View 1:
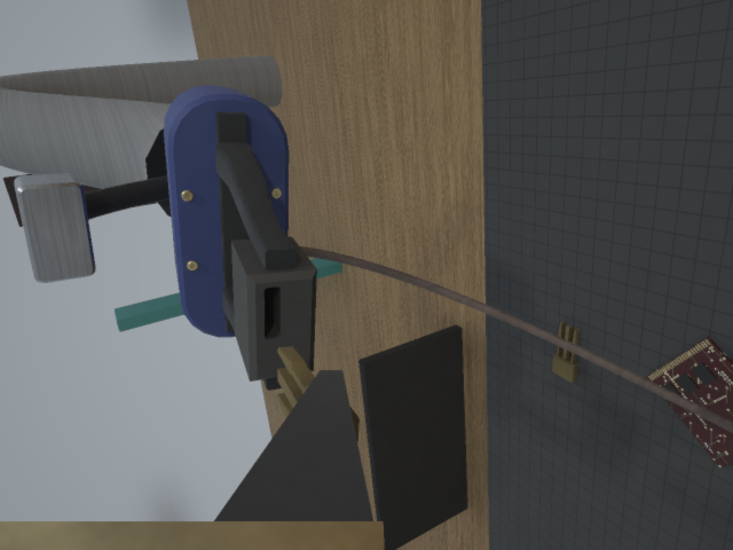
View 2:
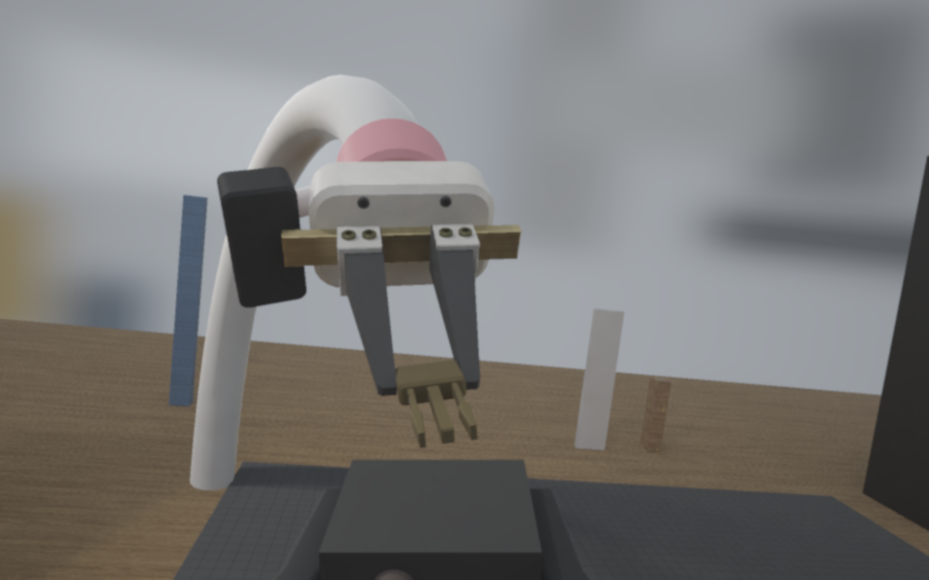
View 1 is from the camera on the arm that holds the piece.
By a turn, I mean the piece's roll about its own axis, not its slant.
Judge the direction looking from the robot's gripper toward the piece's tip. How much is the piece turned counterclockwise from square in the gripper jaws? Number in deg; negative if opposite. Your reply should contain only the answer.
-4
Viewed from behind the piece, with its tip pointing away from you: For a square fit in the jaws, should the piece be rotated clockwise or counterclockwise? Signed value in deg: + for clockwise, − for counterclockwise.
-4
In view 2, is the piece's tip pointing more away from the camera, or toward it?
toward
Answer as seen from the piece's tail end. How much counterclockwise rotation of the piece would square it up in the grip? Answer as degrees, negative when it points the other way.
4
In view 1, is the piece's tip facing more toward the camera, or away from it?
away
